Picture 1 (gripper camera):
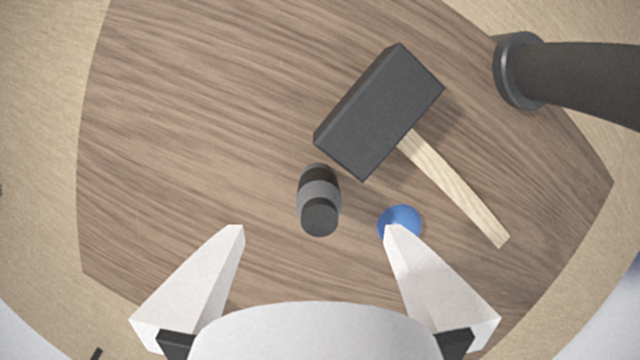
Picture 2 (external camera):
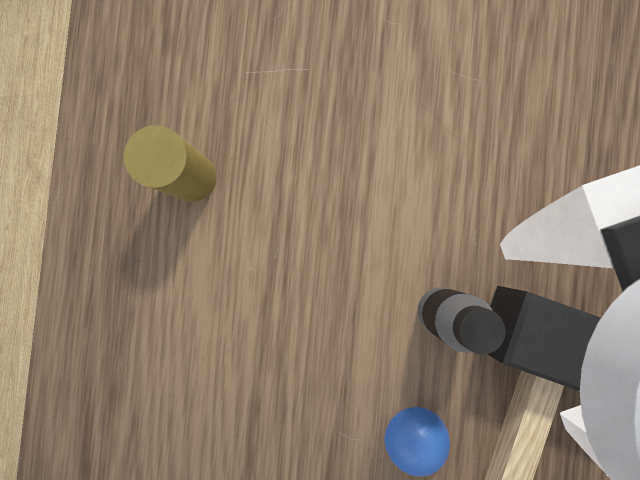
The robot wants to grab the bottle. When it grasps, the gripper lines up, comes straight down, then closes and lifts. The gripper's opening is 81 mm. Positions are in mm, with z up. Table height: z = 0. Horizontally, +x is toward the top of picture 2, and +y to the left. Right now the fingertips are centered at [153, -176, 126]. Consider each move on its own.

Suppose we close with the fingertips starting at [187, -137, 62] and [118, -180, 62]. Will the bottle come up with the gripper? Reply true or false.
true

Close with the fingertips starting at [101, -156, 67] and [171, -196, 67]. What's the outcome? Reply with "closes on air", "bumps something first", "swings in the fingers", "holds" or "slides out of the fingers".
slides out of the fingers

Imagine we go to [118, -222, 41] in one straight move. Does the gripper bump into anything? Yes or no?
Yes

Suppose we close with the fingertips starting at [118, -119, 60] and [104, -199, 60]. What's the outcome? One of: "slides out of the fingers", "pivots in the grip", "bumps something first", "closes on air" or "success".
closes on air

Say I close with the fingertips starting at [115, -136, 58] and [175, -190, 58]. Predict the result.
It's held firmly, and lifts cleanly.

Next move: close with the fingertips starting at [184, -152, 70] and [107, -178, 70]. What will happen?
It's held firmly, and lifts cleanly.

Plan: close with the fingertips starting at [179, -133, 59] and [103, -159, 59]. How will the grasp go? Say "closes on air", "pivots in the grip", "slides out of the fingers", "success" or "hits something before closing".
slides out of the fingers

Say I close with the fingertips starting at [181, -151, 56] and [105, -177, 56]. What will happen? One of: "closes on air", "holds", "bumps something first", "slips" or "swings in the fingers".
holds

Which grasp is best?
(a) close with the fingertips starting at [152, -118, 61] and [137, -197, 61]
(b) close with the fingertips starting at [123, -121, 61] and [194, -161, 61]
(a)

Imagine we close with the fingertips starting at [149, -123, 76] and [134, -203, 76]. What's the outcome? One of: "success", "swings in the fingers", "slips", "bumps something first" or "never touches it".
success

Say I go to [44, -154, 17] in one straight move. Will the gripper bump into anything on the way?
Yes

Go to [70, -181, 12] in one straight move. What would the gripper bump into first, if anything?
The bottle
